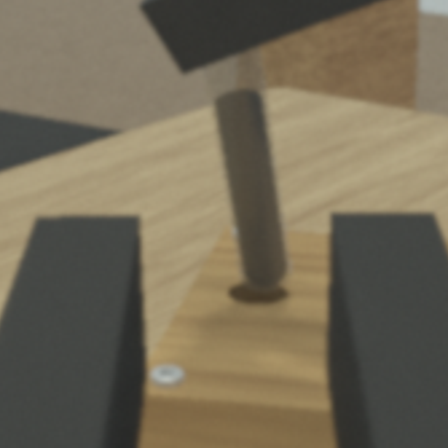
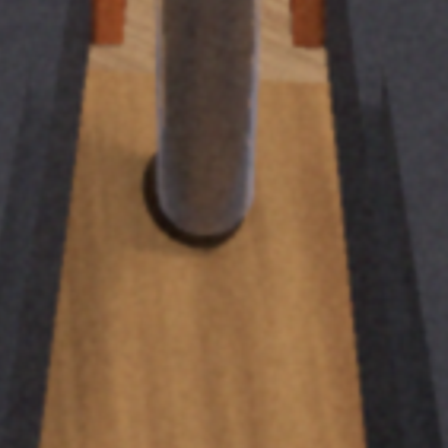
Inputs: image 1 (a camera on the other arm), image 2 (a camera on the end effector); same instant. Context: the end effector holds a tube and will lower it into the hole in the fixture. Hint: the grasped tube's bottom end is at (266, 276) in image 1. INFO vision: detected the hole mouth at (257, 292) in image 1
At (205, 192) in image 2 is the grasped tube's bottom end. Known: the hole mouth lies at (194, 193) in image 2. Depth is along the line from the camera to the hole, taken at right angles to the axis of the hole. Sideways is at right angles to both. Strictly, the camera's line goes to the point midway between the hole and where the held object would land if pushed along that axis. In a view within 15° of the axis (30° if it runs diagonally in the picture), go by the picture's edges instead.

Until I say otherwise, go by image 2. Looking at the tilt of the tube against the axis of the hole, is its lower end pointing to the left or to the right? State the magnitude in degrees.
right, 17.1 degrees
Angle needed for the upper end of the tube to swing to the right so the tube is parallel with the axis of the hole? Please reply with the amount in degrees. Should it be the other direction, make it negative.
17.1
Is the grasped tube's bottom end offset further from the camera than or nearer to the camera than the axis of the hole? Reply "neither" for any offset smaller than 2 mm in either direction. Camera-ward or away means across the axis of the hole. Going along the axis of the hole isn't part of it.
neither
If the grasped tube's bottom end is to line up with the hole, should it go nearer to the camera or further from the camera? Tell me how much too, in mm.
further, 1.5 mm
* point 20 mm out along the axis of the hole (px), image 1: (258, 204)
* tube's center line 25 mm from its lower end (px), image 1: (251, 181)
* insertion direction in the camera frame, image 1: [0.00, 0.94, 0.34]
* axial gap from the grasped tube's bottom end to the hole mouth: 3.9 mm
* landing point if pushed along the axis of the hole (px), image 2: (194, 208)
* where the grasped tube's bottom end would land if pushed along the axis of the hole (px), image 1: (266, 293)
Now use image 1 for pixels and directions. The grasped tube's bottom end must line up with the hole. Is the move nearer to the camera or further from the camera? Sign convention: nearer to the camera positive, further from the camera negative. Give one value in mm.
-0.5
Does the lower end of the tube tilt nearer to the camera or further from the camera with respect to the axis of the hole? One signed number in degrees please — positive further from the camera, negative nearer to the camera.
17.7
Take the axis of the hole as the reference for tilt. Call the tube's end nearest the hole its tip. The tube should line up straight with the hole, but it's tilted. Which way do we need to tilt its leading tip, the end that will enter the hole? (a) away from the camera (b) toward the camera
b
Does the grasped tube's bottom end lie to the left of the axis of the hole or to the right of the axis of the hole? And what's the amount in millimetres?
right, 1.8 mm
